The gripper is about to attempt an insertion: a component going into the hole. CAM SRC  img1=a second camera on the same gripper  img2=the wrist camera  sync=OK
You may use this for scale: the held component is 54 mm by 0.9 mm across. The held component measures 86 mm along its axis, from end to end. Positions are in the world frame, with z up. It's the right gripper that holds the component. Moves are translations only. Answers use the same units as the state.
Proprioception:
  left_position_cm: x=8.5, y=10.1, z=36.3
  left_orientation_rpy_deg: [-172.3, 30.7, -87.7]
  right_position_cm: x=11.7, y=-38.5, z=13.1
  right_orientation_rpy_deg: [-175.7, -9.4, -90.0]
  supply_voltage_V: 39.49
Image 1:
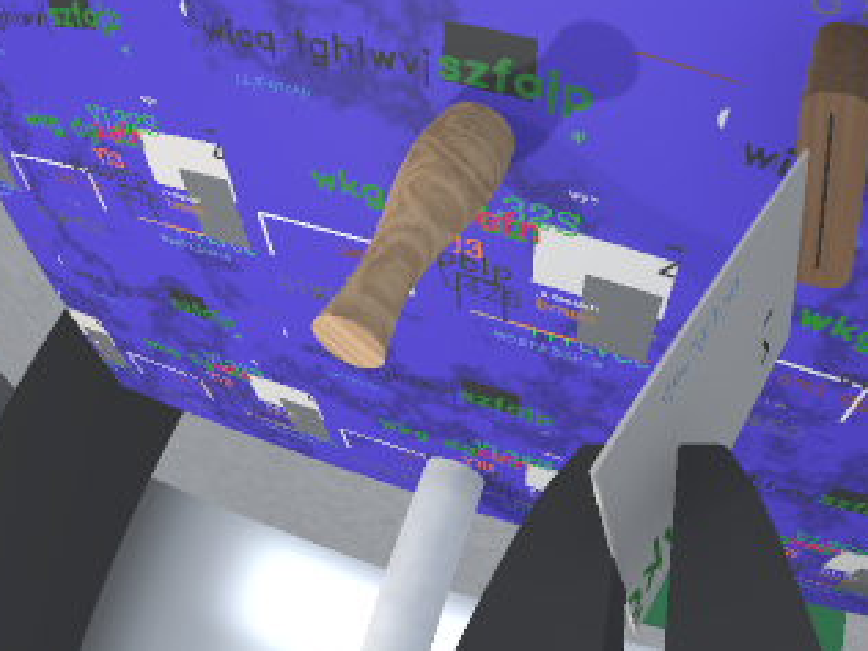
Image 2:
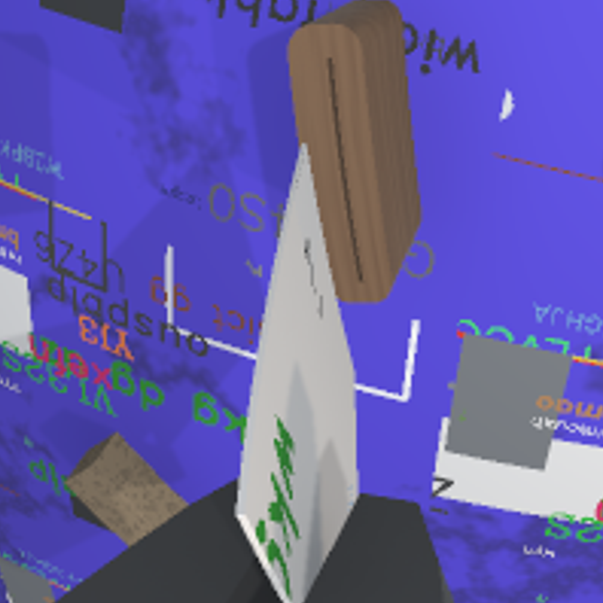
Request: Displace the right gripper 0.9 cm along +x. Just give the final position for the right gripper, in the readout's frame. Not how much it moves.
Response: x=12.6, y=-38.5, z=13.1

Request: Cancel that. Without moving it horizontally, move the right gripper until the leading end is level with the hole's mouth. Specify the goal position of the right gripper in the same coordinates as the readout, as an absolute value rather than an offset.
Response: x=11.7, y=-38.5, z=10.1
